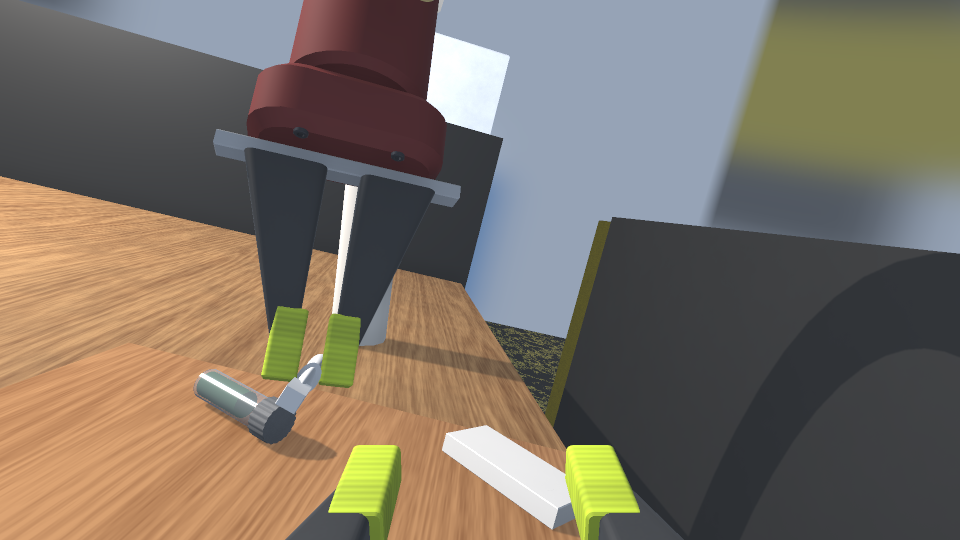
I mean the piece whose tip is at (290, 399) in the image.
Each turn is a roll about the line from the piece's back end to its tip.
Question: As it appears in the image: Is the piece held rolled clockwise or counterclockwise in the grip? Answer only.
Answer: Clockwise
